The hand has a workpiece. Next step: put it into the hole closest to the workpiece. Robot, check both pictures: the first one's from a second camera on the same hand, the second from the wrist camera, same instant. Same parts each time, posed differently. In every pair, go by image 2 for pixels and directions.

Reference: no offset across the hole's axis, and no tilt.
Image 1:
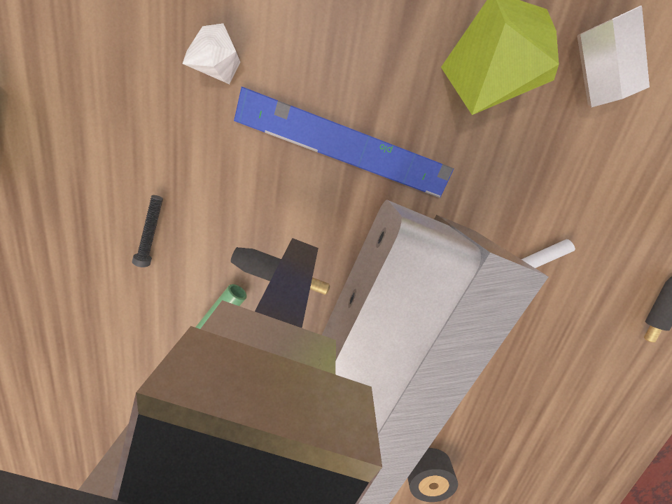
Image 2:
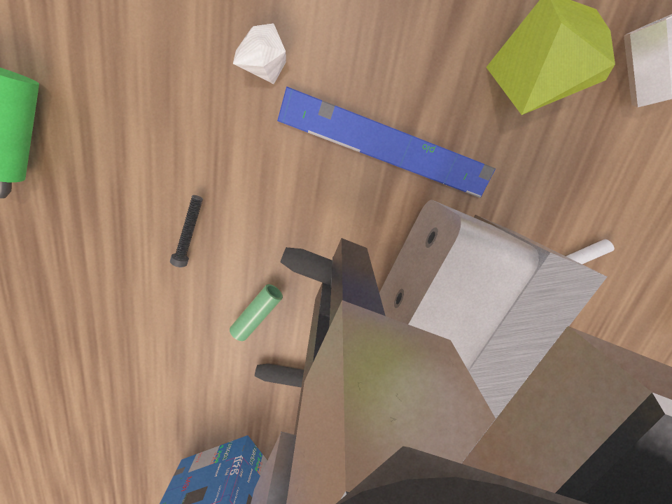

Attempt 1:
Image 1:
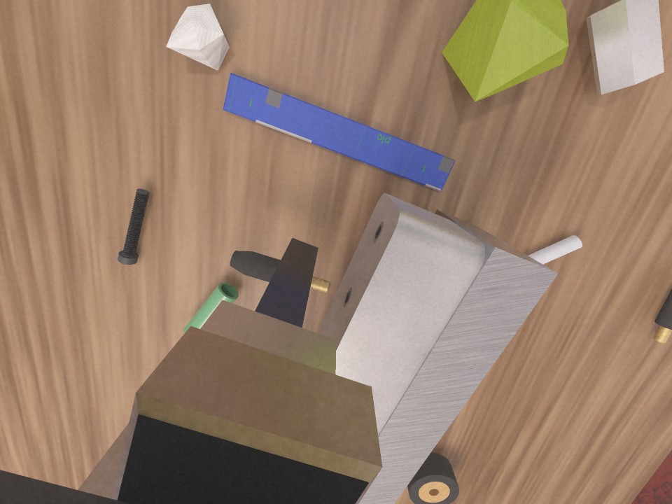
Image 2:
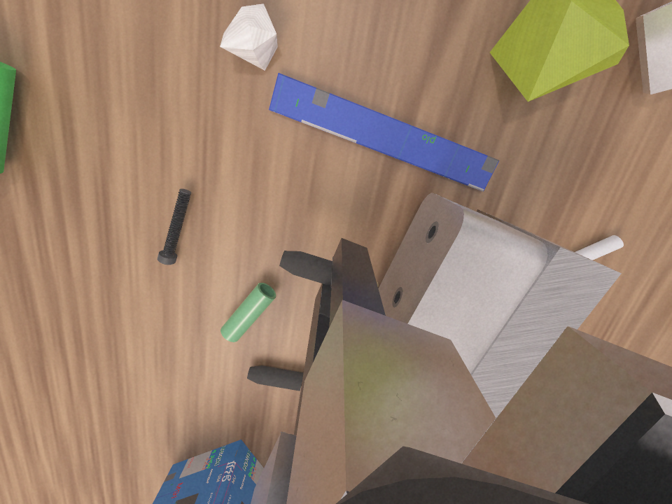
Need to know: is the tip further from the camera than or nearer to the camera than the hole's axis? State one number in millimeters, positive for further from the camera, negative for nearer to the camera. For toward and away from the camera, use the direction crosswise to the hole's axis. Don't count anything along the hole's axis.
7.3

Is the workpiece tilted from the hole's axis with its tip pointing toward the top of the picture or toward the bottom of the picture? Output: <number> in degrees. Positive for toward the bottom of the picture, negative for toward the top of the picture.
-4

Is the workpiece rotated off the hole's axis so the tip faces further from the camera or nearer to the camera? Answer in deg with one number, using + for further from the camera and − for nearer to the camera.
-1

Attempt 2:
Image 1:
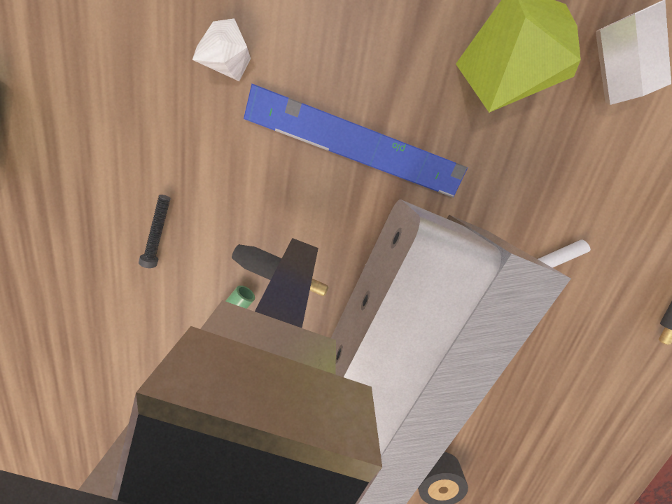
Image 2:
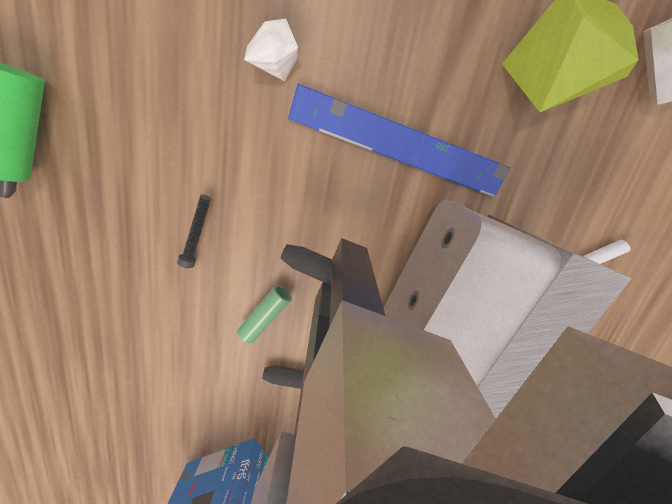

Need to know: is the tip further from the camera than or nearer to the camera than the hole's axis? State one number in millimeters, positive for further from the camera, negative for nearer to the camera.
2.1

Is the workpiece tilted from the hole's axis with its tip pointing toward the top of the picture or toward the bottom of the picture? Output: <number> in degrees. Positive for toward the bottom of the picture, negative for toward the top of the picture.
3

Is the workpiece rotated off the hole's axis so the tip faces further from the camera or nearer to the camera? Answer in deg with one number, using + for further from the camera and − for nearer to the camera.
-6
